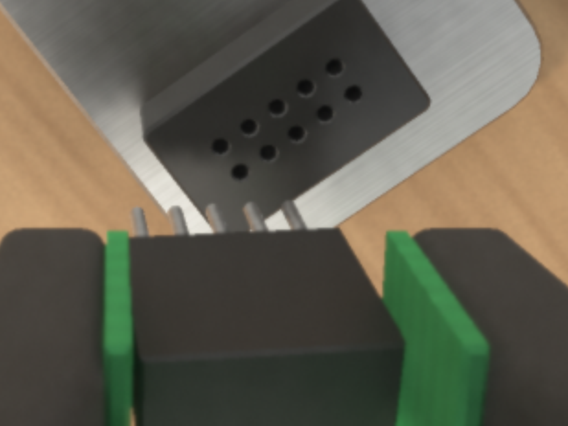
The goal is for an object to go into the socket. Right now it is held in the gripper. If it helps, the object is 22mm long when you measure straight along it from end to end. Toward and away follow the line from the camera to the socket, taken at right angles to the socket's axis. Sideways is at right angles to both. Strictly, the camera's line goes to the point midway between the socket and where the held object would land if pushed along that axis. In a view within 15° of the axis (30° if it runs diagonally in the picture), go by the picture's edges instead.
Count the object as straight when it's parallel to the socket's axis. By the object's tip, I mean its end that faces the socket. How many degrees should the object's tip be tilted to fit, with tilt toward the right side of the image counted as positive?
1.7°
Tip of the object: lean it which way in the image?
Right
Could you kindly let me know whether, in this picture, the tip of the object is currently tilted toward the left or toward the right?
The tip is tilted toward the left.
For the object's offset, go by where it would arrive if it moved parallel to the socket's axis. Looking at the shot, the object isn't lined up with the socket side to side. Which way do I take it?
Right
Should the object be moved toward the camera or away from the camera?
toward the camera
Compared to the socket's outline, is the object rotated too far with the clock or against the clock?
with
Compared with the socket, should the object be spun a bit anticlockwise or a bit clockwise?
anticlockwise
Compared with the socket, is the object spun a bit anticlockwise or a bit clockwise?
clockwise
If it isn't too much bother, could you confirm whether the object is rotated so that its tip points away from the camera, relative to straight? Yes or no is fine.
No
